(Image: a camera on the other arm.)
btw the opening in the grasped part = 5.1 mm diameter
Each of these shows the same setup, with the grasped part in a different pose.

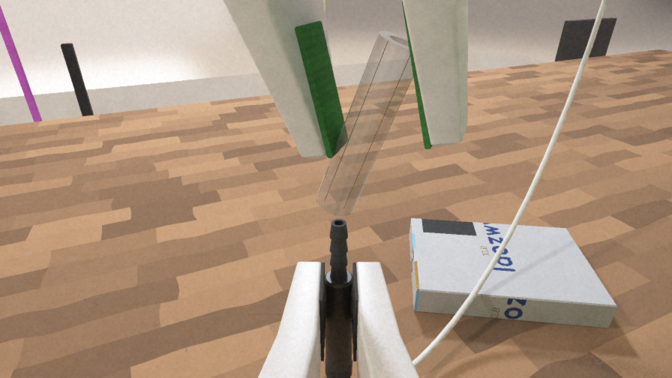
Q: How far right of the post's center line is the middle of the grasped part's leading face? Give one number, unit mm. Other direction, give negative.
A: -1.1
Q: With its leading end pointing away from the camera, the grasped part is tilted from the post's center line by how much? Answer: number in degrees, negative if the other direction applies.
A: 7

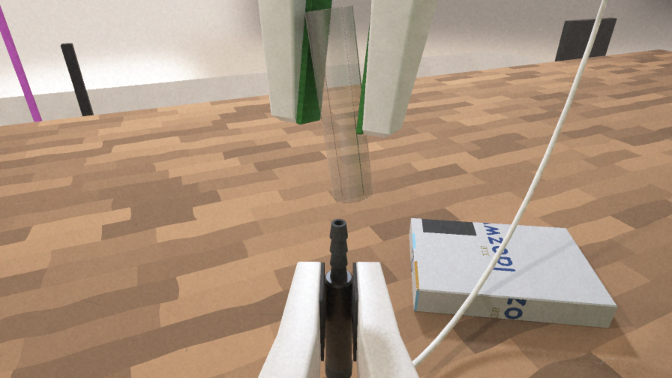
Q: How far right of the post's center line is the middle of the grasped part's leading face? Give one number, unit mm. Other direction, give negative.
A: 3.4
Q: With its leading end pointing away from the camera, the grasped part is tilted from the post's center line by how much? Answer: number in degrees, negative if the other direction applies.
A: -2
